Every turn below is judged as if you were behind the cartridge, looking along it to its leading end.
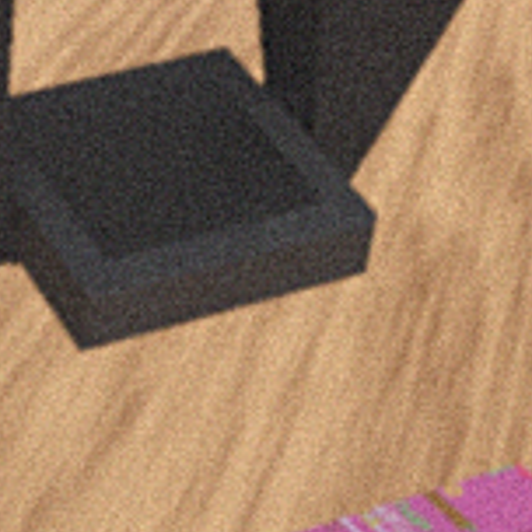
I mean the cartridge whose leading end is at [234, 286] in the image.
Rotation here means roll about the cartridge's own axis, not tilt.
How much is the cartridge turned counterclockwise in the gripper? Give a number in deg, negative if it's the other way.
-3
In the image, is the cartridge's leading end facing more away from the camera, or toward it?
toward
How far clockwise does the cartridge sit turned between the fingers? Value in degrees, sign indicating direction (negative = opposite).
3
